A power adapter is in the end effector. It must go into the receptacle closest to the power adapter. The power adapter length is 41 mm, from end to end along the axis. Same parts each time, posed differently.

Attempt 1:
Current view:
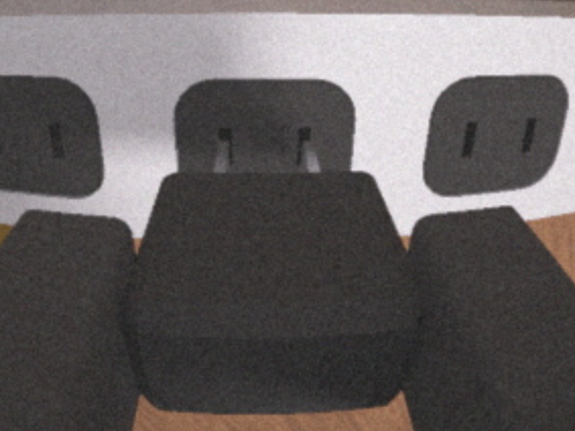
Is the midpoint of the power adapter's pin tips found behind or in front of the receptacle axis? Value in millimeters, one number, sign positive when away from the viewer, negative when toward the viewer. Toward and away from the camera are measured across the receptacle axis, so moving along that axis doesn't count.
0.0
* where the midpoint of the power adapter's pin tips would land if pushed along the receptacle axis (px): (264, 147)
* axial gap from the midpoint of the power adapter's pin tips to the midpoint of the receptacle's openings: 3.9 mm

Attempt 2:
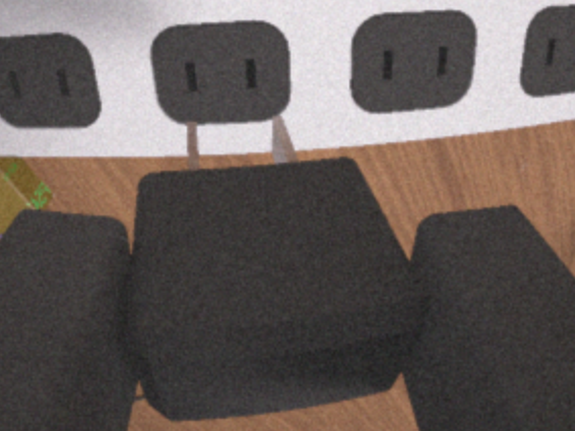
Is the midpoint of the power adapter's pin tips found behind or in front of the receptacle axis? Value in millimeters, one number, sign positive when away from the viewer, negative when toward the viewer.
-3.5
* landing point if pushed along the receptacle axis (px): (239, 61)
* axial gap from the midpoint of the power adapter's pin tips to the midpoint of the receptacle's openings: 29.8 mm
